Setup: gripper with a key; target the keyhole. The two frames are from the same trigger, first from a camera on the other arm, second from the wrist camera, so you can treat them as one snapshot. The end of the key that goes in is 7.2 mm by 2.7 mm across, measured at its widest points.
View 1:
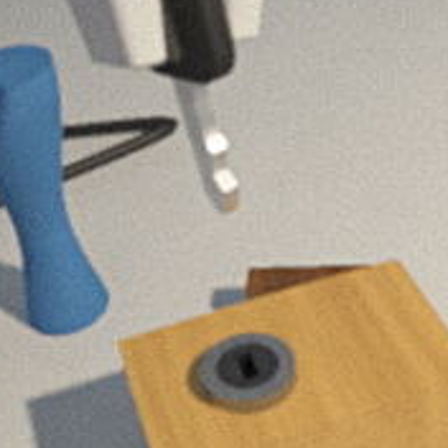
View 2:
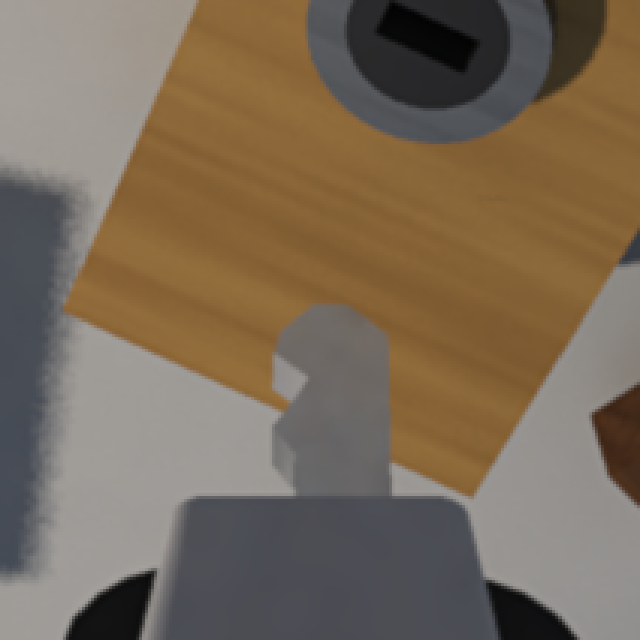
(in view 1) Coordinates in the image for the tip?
(227, 210)
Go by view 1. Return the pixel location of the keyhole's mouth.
(247, 365)
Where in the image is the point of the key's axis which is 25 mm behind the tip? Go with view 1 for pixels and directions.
(190, 80)
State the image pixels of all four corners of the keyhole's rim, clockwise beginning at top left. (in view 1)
(234, 355), (249, 350), (261, 375), (245, 380)
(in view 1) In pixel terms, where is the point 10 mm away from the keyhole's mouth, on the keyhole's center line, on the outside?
(241, 329)
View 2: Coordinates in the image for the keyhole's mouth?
(427, 37)
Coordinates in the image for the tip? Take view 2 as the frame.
(330, 322)
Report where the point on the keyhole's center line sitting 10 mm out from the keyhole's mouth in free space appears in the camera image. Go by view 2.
(407, 98)
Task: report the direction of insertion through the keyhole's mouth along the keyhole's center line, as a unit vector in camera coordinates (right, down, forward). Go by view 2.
[0.20, -0.49, 0.85]
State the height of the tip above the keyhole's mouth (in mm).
38.5 mm
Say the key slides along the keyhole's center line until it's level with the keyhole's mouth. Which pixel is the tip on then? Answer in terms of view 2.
(424, 44)
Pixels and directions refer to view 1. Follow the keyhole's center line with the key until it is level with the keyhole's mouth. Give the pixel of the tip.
(251, 364)
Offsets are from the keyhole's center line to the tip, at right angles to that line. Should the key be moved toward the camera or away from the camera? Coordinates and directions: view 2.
toward the camera
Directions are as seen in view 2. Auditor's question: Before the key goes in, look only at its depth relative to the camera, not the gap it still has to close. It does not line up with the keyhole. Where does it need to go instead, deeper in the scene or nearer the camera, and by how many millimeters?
Nearer the camera, 0.7 mm
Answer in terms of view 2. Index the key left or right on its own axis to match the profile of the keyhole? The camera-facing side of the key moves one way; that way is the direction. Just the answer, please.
Right
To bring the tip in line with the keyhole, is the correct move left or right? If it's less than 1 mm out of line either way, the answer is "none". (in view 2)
none
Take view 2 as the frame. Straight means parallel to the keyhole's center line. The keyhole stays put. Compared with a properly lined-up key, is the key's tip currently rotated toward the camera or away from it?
The tip is rotated 4° away from the camera.
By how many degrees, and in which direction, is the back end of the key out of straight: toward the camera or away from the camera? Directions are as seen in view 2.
4°, toward the camera
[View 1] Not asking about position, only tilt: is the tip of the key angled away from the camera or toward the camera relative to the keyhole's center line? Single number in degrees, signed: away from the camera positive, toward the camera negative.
-8
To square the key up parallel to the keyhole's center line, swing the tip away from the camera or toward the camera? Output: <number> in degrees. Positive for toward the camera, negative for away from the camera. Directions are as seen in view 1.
-8
